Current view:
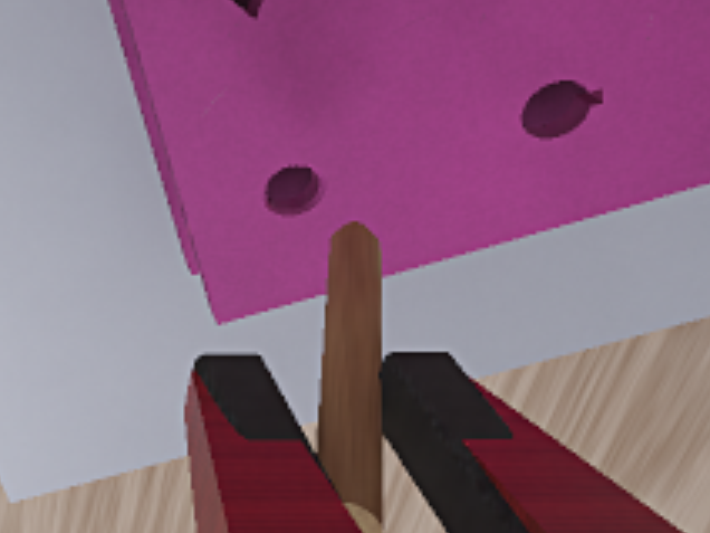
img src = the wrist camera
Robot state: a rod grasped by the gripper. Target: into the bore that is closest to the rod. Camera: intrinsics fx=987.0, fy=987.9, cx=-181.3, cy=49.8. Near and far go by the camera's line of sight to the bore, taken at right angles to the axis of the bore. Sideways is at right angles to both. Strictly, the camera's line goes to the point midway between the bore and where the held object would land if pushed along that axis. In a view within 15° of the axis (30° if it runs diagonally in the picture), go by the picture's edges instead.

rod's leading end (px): x=355, y=231
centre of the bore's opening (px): x=294, y=190
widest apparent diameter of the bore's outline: 57 px
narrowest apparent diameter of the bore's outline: 42 px
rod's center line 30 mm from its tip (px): x=349, y=418
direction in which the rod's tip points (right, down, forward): [0.45, -0.39, 0.80]
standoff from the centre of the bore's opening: 10.7 mm
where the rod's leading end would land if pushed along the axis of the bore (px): x=312, y=177
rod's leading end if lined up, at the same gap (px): x=335, y=244
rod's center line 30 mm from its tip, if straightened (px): x=529, y=448
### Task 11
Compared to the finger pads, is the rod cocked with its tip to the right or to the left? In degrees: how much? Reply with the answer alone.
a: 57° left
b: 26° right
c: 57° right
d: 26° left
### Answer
b
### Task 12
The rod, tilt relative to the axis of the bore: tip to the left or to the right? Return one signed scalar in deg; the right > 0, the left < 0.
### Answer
20
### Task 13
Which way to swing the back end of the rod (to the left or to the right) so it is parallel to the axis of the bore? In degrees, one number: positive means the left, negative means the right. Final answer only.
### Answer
-20
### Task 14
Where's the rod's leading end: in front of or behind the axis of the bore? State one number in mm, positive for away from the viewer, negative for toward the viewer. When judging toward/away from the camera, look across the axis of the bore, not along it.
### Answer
-0.2
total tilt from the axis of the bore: 26°
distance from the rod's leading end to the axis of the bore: 2.6 mm
